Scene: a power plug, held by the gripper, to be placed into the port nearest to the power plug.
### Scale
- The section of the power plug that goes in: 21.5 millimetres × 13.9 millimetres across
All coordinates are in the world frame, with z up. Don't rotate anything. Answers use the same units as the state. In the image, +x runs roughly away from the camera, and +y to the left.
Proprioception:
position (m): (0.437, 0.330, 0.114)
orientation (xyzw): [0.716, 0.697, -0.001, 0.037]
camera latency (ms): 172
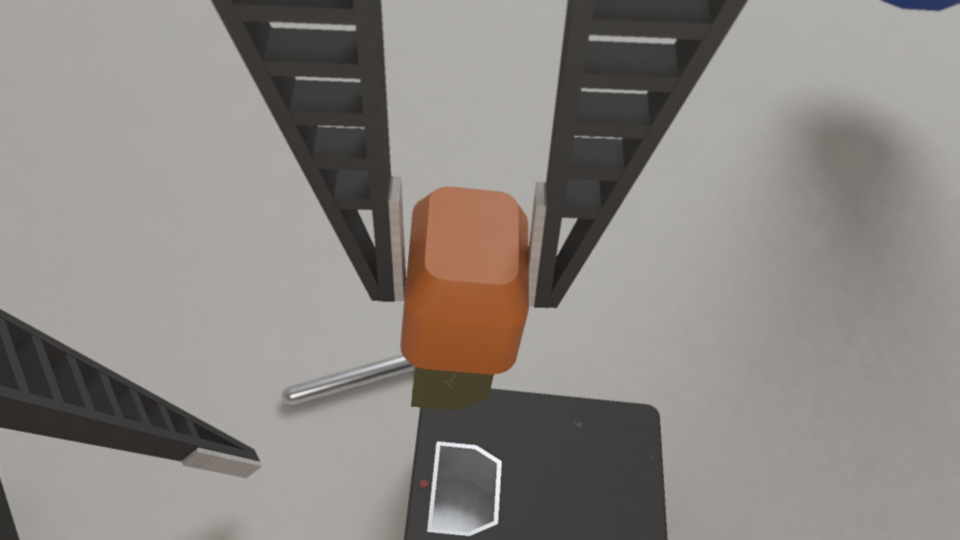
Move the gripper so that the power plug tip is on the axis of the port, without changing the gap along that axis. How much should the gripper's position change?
(0.007, -0.007, 0.000)
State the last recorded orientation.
[0.716, 0.697, -0.001, 0.037]
